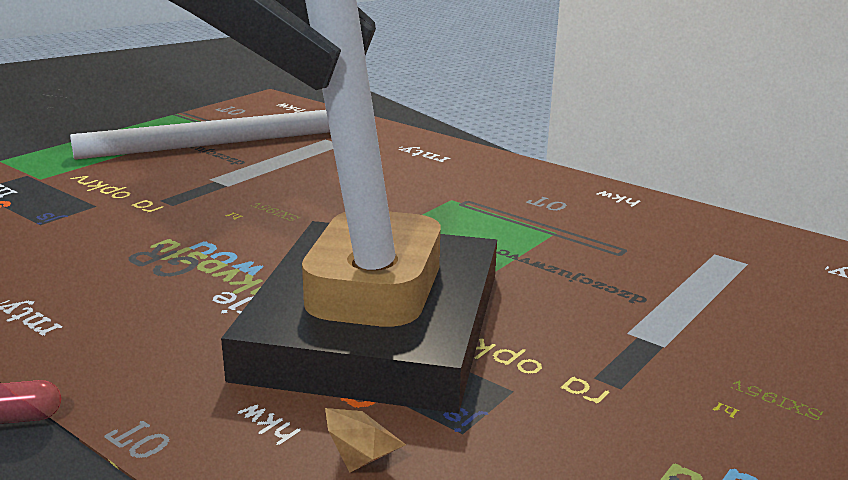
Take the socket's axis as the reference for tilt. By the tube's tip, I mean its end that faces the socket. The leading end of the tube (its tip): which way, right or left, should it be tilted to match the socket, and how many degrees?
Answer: Left, 7.5°

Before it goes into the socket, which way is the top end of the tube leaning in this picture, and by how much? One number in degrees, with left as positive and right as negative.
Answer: 7.5°

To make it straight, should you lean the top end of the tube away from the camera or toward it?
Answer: away

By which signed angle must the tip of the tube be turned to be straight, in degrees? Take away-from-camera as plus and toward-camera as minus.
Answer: -10.4°

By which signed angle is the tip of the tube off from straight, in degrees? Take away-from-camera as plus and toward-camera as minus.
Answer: +10.4°

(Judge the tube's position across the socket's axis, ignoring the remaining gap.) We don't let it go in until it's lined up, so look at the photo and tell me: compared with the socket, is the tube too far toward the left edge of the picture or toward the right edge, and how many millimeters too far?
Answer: Toward the right edge, 0.7 mm

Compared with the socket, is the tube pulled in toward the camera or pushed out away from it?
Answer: Pulled in
